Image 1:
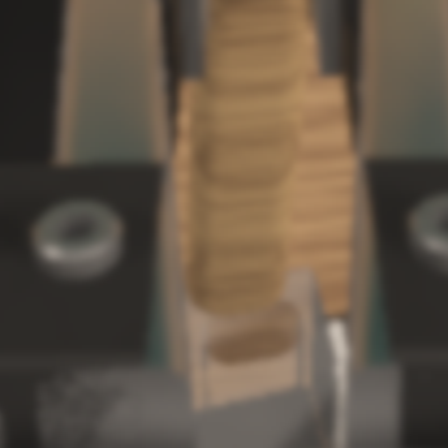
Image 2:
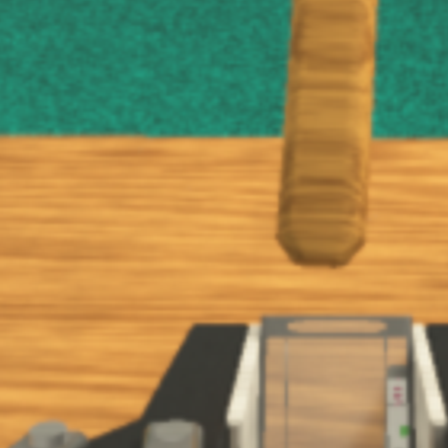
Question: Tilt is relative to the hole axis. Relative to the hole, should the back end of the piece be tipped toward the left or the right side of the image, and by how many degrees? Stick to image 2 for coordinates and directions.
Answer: Toward the left side, 3.0 degrees

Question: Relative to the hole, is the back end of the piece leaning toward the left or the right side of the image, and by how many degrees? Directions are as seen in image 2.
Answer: Toward the right side, 3.0 degrees

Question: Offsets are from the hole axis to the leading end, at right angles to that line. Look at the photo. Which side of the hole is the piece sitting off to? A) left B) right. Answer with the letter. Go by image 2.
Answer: A

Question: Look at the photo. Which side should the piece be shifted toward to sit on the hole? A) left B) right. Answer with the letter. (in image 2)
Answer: B

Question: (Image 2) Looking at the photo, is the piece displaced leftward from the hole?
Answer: Yes
